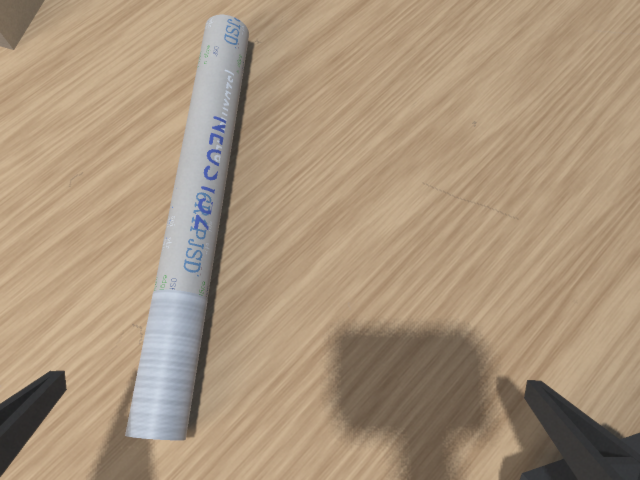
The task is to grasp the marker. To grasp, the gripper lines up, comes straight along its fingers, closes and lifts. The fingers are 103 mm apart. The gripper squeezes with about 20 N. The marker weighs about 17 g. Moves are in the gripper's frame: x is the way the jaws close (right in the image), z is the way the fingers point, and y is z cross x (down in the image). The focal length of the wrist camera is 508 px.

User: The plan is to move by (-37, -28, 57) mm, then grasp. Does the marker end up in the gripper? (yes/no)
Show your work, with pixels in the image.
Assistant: Open fingertips: (21, 200) and (351, 210)
Their height above the table: 12 mm
Way in: clear.
The fingers overlap it by 7 mm from their tips.
Width at the pads: 15 mm
Once gripped, the pads press on it about 15° from head-on.
Weight: about 17 g
Center of mass: (196, 206)
The pads can hold that.
Answer: yes

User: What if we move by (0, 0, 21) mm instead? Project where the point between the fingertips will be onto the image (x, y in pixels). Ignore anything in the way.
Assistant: (299, 341)

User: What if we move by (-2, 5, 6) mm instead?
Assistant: (289, 390)
